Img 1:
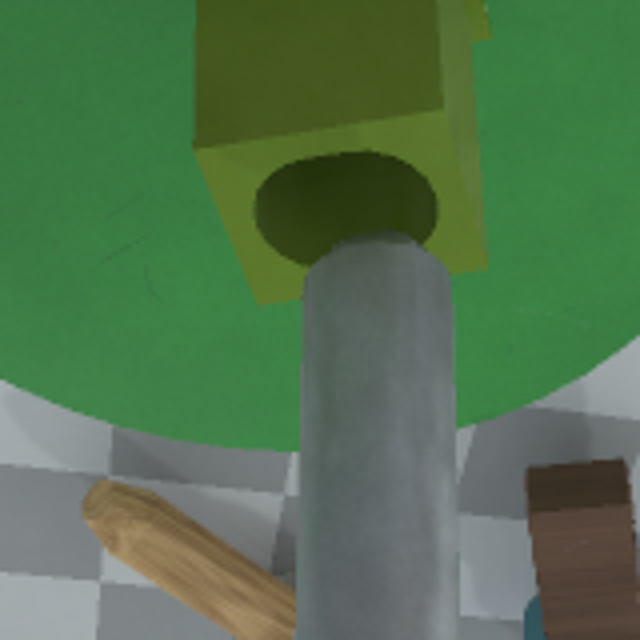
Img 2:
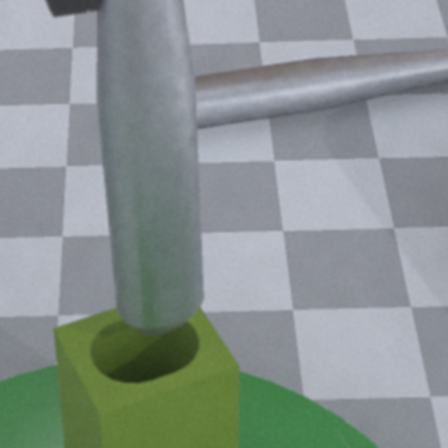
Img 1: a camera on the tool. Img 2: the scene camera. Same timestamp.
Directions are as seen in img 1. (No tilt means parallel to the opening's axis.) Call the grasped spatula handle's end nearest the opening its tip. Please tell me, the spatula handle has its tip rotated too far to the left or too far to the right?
Too far to the right.

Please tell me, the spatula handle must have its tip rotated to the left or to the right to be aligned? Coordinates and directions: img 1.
To the left.

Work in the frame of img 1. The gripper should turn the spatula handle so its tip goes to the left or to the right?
So the tip goes to the left.

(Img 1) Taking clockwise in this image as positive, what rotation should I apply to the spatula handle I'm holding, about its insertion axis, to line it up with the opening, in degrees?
+3°

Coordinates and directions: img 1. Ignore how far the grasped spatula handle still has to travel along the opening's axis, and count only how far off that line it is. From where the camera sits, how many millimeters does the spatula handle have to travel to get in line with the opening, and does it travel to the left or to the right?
2.8 mm, to the left

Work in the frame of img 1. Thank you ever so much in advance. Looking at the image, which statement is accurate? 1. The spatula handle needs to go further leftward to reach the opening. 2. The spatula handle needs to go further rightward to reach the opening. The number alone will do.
1
